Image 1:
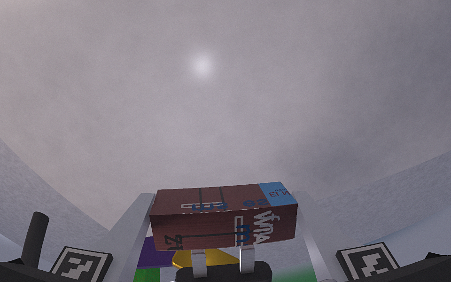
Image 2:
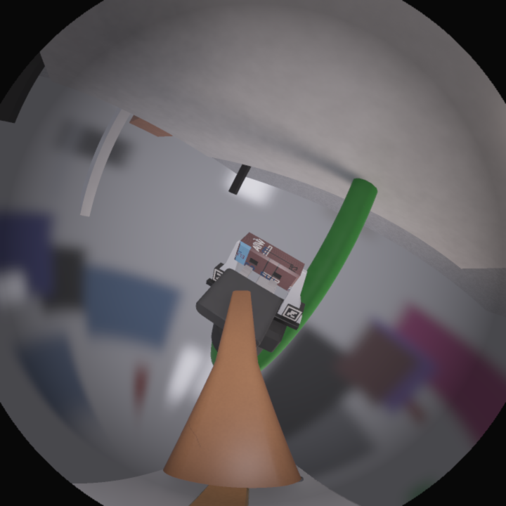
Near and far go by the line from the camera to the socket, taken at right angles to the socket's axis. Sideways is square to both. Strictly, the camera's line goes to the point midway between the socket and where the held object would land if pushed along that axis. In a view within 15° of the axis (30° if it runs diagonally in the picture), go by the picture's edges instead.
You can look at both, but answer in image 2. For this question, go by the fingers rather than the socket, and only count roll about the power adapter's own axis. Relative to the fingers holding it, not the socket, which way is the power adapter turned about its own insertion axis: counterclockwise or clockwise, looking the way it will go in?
Clockwise
